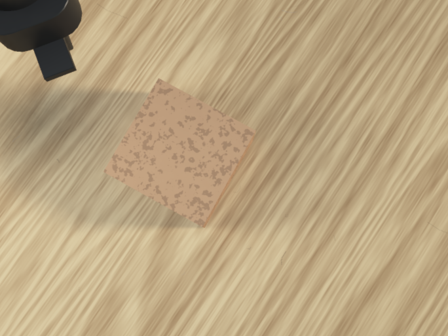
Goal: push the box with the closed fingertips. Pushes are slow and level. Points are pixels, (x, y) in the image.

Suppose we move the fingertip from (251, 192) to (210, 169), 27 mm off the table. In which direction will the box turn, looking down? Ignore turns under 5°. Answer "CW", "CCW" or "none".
none
